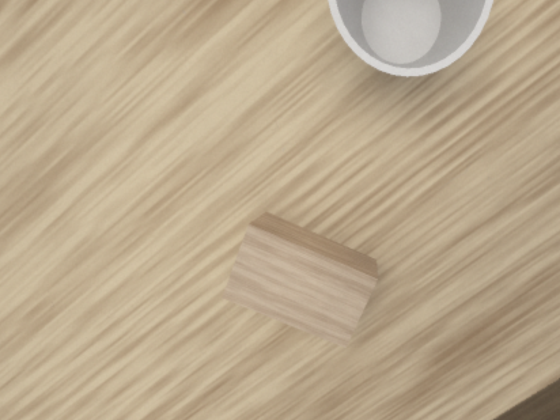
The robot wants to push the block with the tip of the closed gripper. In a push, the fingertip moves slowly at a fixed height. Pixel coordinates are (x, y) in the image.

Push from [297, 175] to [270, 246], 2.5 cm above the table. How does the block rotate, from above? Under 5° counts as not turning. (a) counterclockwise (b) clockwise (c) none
a
